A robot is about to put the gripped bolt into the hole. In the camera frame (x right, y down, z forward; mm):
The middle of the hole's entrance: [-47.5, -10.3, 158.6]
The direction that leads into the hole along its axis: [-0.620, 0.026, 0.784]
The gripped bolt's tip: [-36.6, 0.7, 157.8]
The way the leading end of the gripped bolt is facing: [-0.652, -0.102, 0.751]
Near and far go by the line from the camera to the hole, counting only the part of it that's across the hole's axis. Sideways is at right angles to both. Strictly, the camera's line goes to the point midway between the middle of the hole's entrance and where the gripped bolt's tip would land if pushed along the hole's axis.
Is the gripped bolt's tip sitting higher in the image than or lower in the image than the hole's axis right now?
Lower
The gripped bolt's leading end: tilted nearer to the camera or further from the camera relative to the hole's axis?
Nearer
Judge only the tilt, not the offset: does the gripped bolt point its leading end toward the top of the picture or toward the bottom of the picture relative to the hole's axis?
Up
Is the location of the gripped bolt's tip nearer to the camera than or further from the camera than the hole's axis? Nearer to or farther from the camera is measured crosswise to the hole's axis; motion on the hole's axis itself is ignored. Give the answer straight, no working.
Further
